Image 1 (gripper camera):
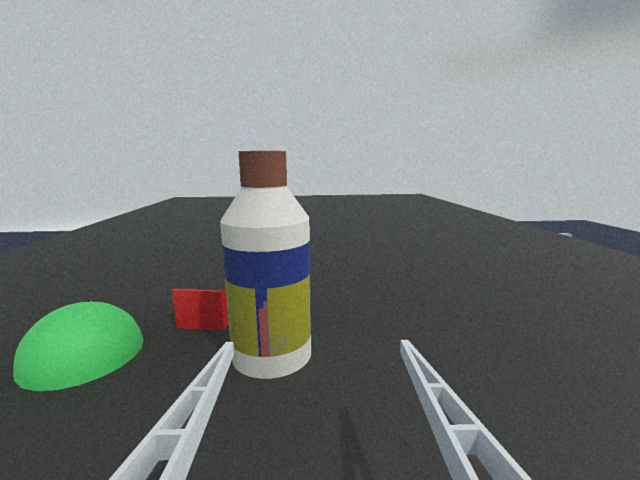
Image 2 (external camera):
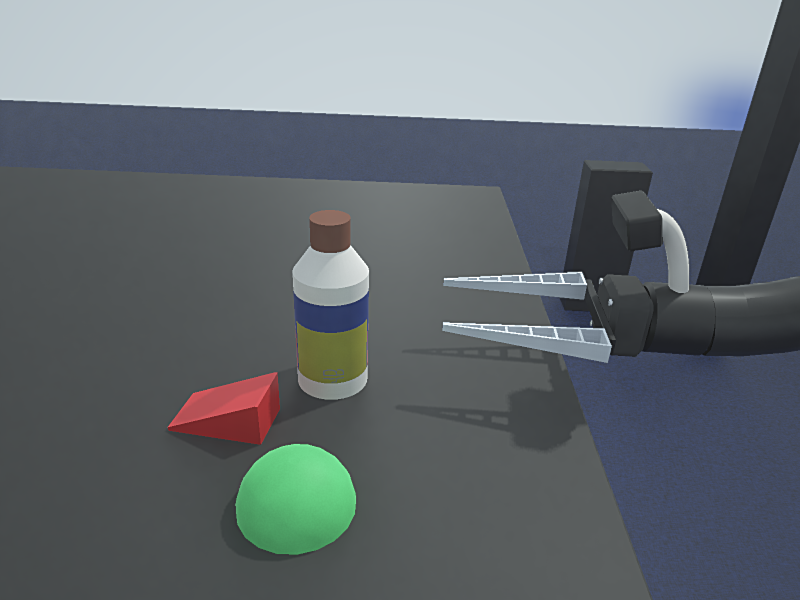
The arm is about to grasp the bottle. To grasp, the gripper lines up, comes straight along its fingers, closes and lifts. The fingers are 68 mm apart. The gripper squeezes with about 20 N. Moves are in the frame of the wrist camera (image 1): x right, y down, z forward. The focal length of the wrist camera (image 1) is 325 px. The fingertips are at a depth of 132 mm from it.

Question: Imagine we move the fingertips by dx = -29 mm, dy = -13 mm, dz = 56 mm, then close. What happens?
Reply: A finger catches its edge, and pushes it aside.

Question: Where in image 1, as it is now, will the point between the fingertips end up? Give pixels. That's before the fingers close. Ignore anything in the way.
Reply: (268, 293)

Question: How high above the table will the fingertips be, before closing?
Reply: 55 mm

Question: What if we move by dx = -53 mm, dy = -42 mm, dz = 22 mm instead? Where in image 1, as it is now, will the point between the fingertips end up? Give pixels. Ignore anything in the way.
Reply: (205, 243)

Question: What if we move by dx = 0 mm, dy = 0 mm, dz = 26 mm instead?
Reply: (317, 329)

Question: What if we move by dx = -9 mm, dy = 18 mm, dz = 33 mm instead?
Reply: (300, 361)

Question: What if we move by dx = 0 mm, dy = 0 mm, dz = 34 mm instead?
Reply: (317, 324)

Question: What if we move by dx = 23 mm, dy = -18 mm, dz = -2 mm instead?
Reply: (375, 303)

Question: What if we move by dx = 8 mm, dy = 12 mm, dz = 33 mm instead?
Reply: (332, 349)

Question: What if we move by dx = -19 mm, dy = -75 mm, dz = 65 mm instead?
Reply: (287, 188)
